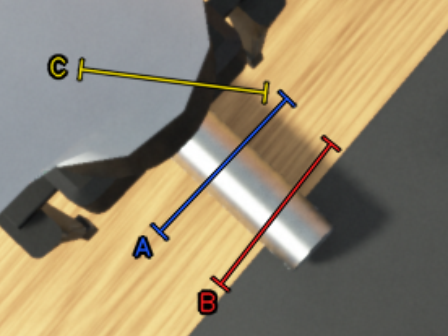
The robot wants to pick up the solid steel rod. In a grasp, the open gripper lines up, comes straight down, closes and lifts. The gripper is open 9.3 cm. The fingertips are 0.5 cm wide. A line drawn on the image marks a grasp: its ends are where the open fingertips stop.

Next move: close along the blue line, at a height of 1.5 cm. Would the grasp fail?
No
